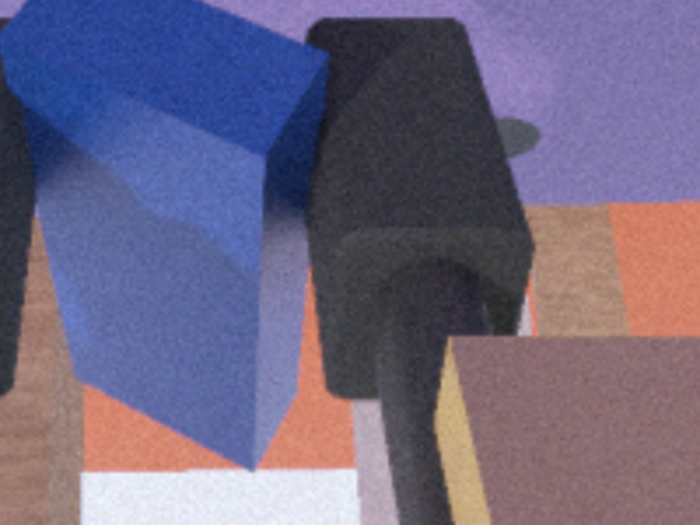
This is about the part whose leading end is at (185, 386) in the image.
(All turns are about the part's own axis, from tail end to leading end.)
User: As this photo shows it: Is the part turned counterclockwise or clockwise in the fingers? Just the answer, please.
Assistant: clockwise
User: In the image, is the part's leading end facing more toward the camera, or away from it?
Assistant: away
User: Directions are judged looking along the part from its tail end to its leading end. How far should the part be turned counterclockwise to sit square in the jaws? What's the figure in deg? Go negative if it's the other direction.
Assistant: 30
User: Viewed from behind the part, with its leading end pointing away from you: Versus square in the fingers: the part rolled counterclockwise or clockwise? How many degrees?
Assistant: clockwise, 30°
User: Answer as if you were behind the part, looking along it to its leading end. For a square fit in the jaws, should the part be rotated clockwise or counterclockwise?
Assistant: counterclockwise
